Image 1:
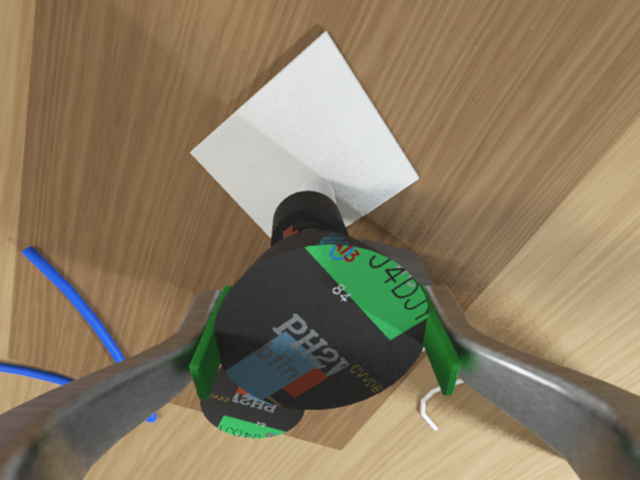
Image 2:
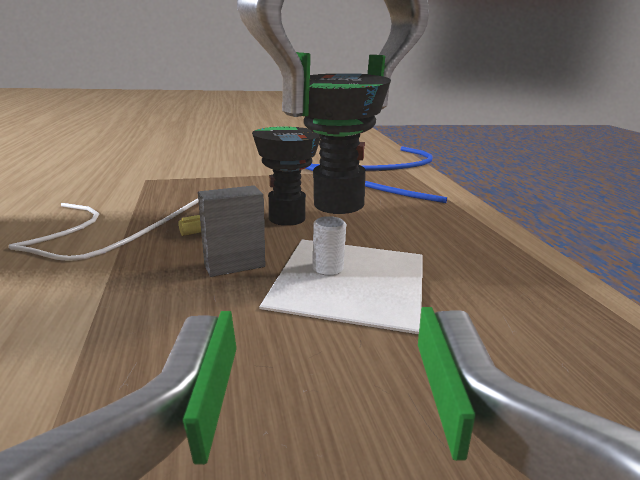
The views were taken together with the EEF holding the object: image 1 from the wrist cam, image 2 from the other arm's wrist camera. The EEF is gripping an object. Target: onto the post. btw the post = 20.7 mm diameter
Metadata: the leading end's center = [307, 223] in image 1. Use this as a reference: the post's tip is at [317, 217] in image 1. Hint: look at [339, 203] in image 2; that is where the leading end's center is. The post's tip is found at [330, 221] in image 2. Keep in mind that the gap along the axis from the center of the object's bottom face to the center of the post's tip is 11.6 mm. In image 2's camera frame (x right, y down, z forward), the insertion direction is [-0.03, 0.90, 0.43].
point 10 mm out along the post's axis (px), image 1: [317, 226]
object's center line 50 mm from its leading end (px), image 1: [316, 287]
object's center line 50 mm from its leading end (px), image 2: [339, 122]
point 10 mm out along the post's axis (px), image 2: [330, 206]
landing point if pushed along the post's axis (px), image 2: [338, 221]
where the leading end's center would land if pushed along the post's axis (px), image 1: [307, 213]
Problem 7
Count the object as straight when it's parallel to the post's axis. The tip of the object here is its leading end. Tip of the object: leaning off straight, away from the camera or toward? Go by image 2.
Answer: Away
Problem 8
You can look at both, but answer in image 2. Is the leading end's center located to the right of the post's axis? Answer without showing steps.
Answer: yes
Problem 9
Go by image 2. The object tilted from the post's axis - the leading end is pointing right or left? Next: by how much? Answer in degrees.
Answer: right, 2.6°
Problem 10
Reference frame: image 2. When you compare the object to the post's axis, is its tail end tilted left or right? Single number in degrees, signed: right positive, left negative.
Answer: -2.6
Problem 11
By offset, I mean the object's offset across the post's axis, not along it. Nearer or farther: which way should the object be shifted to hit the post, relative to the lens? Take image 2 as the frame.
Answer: Nearer
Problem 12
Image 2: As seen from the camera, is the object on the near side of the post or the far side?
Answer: far
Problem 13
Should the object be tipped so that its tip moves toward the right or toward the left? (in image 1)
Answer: Its tip should move toward the right.
